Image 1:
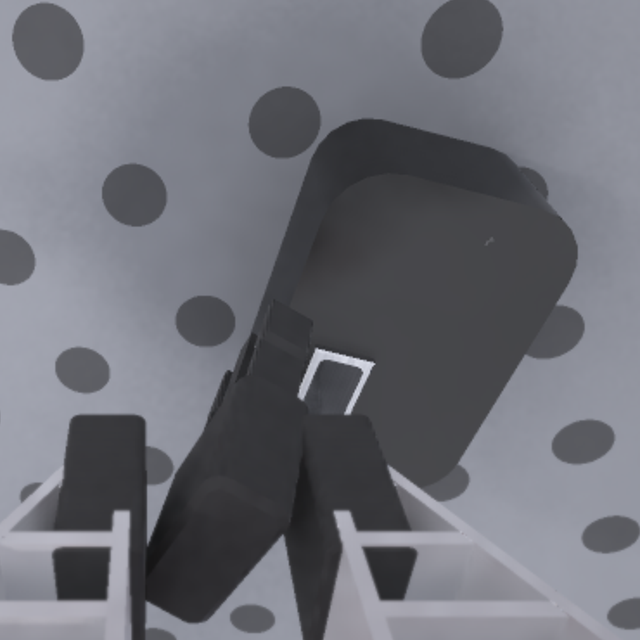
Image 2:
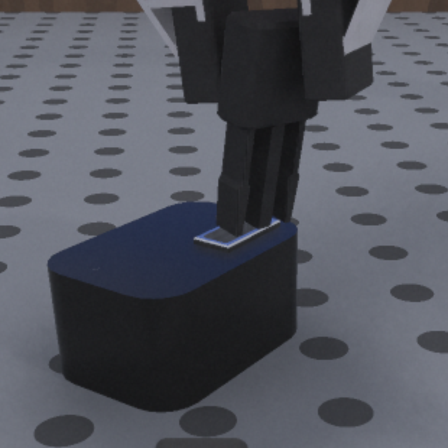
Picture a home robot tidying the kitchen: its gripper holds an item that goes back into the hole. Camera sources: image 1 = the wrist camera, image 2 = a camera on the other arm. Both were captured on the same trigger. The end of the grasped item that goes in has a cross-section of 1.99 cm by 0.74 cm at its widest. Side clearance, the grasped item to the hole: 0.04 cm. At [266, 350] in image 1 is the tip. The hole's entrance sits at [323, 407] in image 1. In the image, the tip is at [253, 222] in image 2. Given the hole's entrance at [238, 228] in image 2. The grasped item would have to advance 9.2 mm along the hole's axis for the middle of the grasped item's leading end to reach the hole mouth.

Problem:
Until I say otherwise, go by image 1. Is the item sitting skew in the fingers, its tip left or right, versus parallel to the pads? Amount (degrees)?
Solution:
16 degrees right
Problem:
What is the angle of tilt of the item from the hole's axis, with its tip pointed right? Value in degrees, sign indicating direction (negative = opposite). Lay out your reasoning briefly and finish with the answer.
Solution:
Tip at [266, 350]
30 mm back along its center line: [233, 463]
If it were straight, that would be at [268, 473]
The difference has a component of 34.1 px left
At about 7.58 px/mm, that's 34.1 / 7.58 = 4.5 mm
Its rear end leans asin(4.5 / 30) = 9° that way, so its tip points right
Final answer: 9
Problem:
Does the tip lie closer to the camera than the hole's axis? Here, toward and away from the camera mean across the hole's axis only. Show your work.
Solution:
Image 1: tip at [266, 350], hole at [323, 407]
Image 2: tip at [253, 222], hole at [238, 228]
Let g be the gap along the axis, d the offset away from image 1's camera, and s the offset to the right in image 1
s ≈ -9.2 mm
In image 1 it looks -10.3 mm out along the axis: 0.61 g + 0.79 d + 0.04 s = -10.3
In image 2 it looks 1.2 mm out along the axis: 0.94 g + 0.34 d + 0.09 s = 1.2
Solving: g = 9.3 mm, d = -19.8 mm
Final answer: yes
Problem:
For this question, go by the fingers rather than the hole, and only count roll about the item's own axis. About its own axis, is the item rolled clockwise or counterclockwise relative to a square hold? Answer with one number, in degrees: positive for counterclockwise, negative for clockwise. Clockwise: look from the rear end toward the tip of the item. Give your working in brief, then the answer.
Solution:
Across its tip, its midline runs from [246, 339] to [285, 361]
Square in the fingers, that would run from [244, 347] to [288, 353]
So it's rolled about 24° clockwise
Final answer: -24
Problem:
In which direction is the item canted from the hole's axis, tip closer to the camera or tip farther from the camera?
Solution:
farther
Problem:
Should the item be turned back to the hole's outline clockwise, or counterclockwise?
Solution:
counterclockwise
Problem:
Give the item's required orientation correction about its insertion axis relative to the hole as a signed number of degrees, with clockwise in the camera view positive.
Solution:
-12°
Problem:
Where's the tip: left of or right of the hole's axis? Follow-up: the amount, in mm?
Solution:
9.2 mm left
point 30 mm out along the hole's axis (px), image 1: [337, 524]
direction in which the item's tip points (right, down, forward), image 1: [0.27, -0.52, 0.81]
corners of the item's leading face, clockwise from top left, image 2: [215, 224], [270, 209], [291, 221], [236, 237]
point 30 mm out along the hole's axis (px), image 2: [235, 113]
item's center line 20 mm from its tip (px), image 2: [264, 142]
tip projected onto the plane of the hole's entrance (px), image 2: [254, 259]
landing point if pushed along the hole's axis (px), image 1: [266, 321]
